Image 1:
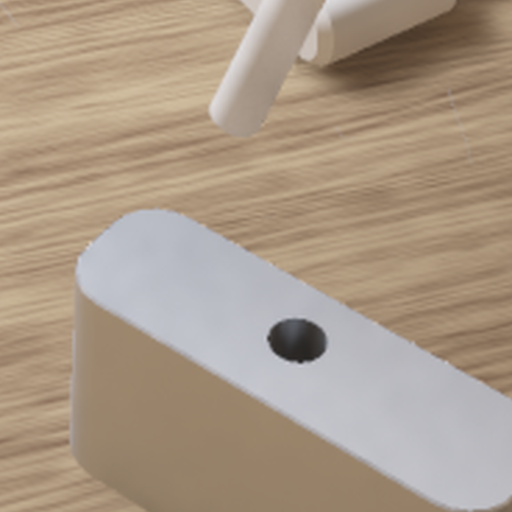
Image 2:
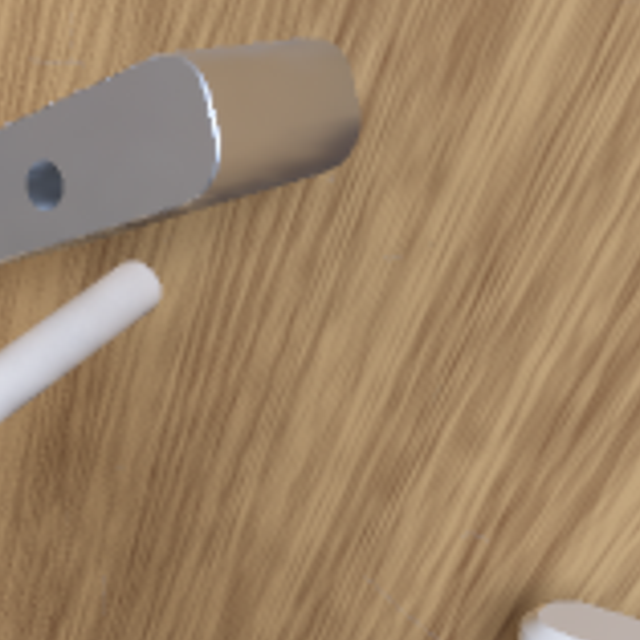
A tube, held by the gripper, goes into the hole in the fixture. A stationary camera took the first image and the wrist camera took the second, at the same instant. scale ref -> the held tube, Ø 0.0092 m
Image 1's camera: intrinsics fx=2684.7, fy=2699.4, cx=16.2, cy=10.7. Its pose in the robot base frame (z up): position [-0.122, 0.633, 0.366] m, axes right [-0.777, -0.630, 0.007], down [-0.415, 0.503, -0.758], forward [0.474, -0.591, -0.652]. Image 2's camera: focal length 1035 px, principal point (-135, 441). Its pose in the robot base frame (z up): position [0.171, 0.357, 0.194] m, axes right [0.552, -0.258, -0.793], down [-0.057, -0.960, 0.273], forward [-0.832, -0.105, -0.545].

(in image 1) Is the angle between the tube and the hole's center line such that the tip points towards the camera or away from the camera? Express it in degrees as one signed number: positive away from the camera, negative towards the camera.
-10

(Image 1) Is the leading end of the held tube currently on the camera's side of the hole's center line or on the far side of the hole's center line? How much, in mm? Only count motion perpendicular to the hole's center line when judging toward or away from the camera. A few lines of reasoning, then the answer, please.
Image 1: tip at (233, 121), hole at (297, 340)
Image 2: tip at (142, 283), hole at (44, 185)
Let g be the gap along the axis, d the offset away from image 1's camera, and s the offset to the right in image 1
s ≈ -13.9 mm
In image 1 it looks 34.8 mm out along the axis: 0.68 g + 0.73 d + 0.02 s = 34.8
In image 2 it looks -13.2 mm out along the axis: 0.7 g - 0.44 d + 0.56 s = -13.2
Solving: g = 14.2 mm, d = 34.9 mm
So: 34.9 mm to the far side

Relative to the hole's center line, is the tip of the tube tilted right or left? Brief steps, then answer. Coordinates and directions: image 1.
Tip at (233, 121)
20 mm back along its center line: (279, 28)
If it were straight, that would be at (240, 31)
The difference has a component of 38.7 px right
At about 6.14 px/mm, that's 38.7 / 6.14 = 6.3 mm
Its back end leans asin(6.3 / 20) = 18° that way, so its tip points left
So: left

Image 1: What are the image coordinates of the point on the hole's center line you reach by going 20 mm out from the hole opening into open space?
(307, 253)

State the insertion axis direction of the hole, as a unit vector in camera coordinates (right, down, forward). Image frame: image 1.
[-0.01, 0.76, 0.65]

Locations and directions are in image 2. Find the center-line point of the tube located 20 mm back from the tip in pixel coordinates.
(55, 346)

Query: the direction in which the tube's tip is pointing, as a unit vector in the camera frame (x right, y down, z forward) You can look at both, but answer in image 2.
[0.77, -0.55, 0.32]

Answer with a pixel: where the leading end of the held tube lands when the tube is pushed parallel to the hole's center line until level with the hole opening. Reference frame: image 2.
(196, 267)

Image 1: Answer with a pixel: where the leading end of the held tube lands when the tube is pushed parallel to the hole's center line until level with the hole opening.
(228, 182)

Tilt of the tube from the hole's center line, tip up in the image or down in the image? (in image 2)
up

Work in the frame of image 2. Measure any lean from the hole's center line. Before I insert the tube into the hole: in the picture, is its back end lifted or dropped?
Dropped
